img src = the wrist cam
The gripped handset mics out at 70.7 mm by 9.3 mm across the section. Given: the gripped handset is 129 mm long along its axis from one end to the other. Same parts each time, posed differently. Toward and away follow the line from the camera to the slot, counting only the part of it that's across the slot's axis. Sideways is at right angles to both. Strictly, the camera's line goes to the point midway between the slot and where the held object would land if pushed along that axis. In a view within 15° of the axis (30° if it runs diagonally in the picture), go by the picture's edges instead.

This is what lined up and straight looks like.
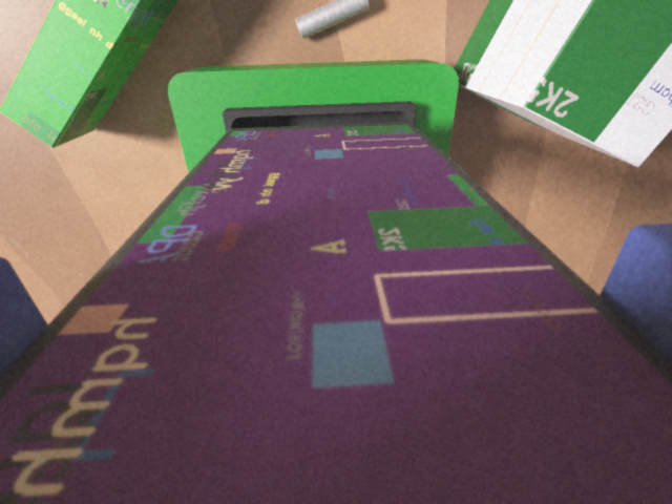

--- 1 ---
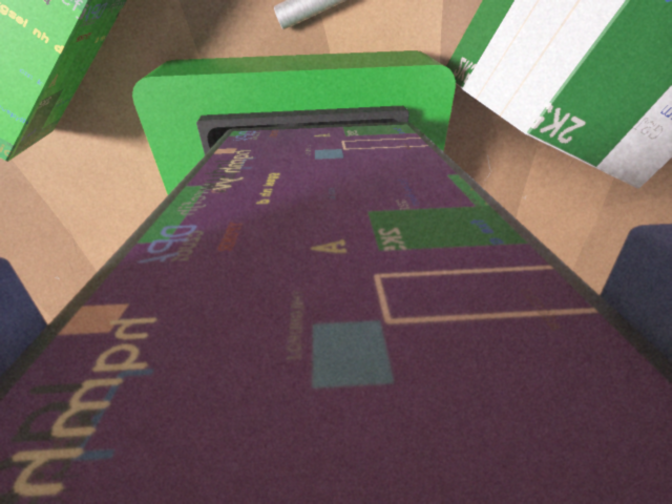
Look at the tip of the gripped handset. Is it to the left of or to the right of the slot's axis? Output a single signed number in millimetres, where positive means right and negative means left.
5.6

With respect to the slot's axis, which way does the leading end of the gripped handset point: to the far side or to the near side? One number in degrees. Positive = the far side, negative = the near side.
7.3

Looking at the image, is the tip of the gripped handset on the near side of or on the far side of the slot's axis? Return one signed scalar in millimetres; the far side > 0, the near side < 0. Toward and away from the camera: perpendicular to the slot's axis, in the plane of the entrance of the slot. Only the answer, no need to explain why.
-0.2

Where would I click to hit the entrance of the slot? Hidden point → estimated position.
(306, 137)

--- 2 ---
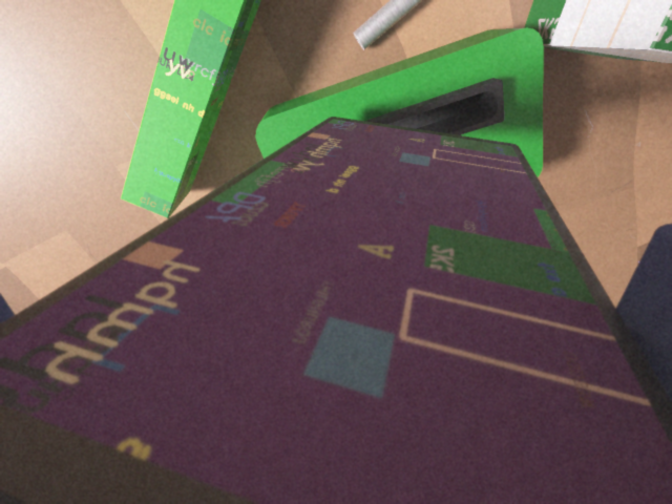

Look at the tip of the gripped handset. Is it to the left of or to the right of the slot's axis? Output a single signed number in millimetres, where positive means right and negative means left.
-0.1

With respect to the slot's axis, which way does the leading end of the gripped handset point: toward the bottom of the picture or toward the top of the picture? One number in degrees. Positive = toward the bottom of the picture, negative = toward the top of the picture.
0.4

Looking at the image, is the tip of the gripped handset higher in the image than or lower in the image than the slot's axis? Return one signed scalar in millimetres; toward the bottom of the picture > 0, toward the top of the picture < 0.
-0.3

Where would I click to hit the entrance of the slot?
(407, 132)

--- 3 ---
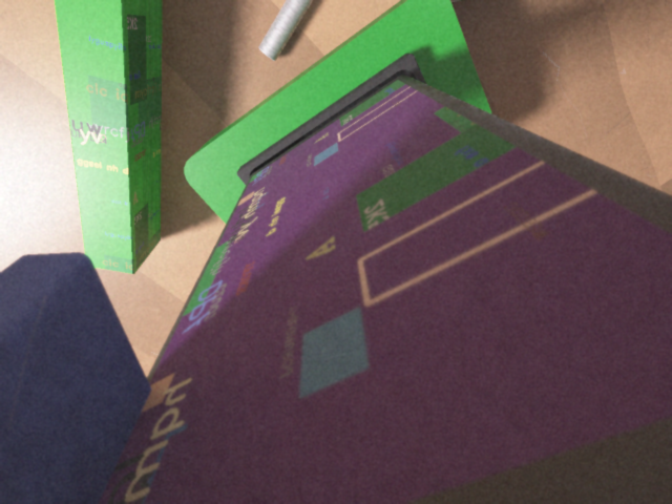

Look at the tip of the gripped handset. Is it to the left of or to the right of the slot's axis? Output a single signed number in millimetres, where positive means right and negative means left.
-0.7

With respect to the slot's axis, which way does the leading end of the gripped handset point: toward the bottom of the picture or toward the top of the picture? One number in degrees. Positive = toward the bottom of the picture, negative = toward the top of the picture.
0.1

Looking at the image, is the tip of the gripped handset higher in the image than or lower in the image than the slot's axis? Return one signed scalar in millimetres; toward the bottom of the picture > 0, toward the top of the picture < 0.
0.5

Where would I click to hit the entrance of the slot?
(329, 136)

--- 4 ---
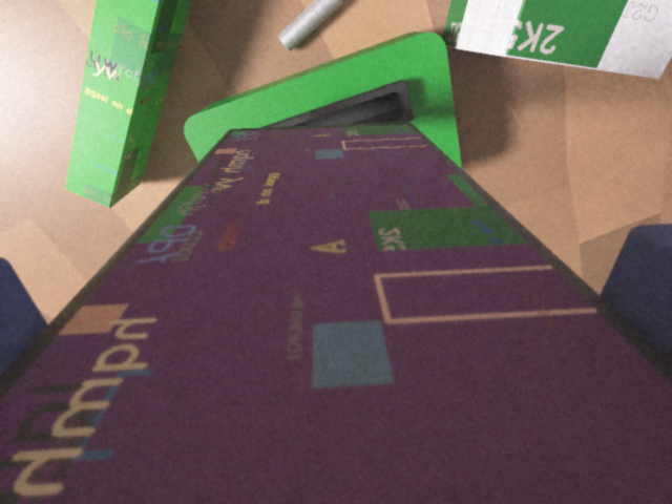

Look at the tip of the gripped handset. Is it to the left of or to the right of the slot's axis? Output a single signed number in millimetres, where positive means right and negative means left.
0.3

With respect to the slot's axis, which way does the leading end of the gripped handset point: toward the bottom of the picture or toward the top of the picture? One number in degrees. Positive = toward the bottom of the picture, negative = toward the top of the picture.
0.8

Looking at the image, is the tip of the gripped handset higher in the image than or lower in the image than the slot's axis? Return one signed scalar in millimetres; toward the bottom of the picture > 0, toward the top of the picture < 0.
-2.7

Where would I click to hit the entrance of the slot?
(321, 130)

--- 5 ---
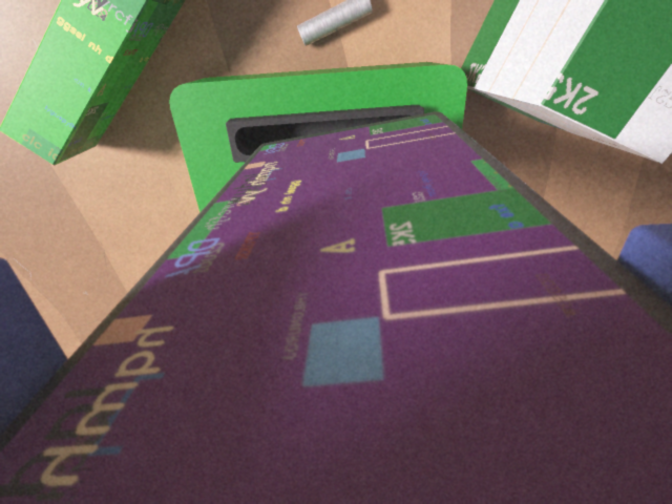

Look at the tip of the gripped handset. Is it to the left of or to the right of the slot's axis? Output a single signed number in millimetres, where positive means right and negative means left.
8.0

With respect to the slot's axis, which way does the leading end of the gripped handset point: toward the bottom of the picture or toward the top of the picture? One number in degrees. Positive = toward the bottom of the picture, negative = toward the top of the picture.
-0.8

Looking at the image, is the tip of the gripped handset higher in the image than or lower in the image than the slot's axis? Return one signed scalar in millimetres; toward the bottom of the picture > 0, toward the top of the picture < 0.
-0.3

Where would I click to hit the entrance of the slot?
(326, 135)

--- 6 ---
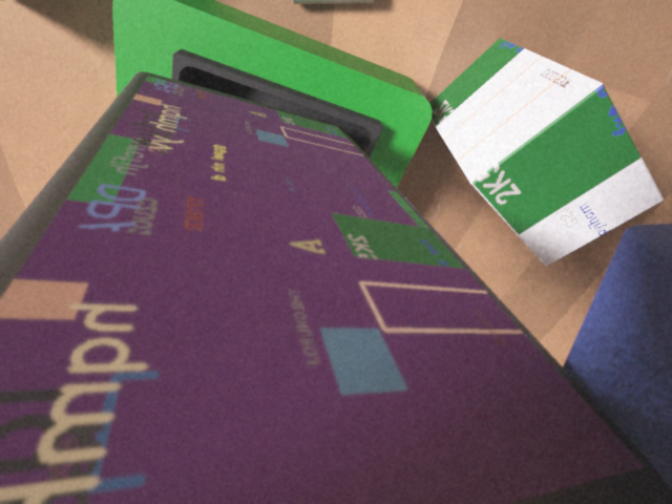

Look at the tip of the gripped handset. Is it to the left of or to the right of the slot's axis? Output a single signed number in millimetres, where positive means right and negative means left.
-9.3

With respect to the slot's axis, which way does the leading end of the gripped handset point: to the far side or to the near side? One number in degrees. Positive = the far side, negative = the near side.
10.1

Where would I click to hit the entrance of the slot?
(279, 113)
